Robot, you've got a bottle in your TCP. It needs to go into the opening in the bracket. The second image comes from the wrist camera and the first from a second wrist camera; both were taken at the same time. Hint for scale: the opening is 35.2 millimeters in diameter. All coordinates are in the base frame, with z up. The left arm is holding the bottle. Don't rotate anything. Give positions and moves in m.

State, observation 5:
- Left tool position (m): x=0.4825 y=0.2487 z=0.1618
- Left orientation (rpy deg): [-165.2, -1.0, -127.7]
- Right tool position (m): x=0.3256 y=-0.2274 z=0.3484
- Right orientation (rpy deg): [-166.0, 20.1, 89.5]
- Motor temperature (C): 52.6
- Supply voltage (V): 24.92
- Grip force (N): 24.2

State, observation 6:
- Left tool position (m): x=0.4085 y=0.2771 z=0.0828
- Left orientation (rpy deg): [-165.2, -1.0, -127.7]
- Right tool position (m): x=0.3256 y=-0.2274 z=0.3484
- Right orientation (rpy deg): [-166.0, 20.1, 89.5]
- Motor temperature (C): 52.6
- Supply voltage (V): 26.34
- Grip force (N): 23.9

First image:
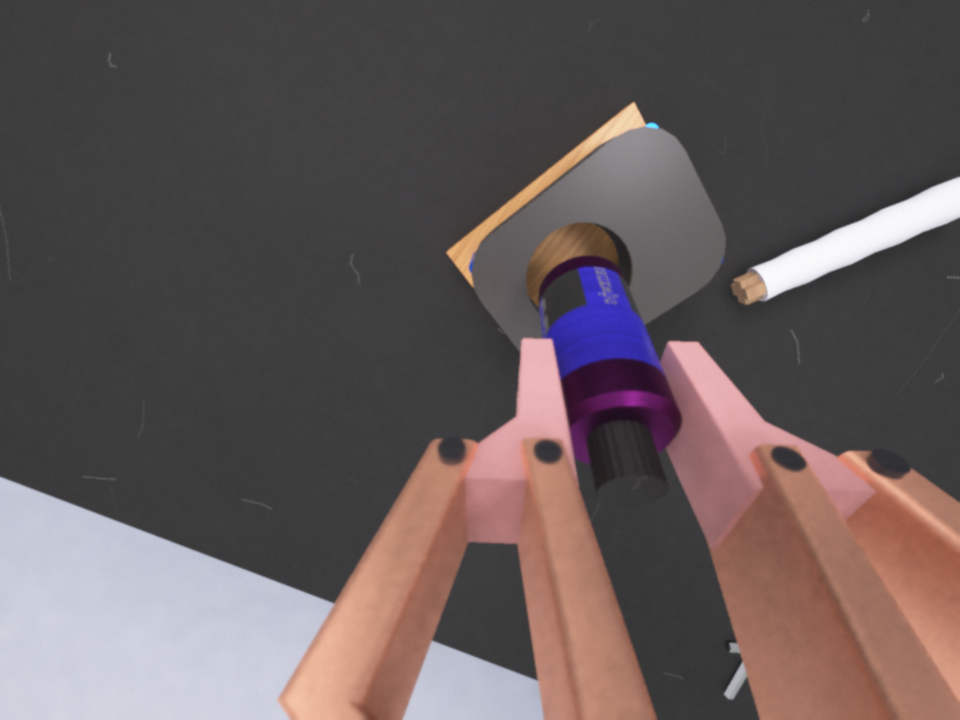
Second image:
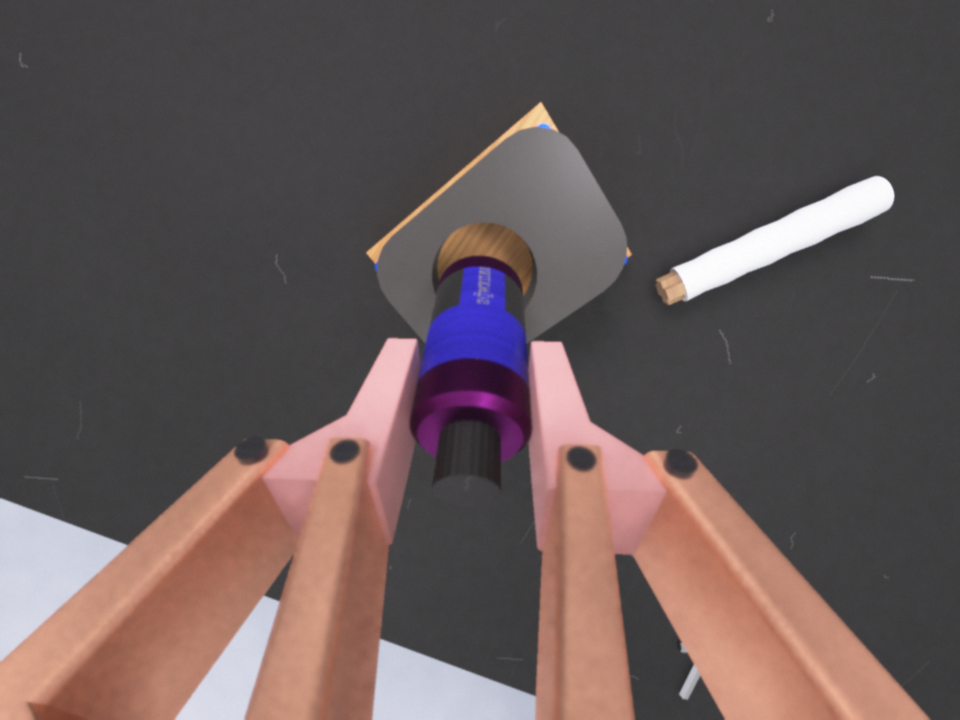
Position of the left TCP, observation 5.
x=0.4825 y=0.2487 z=0.1618
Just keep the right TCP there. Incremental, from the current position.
x=0.0000 y=0.0000 z=0.0000
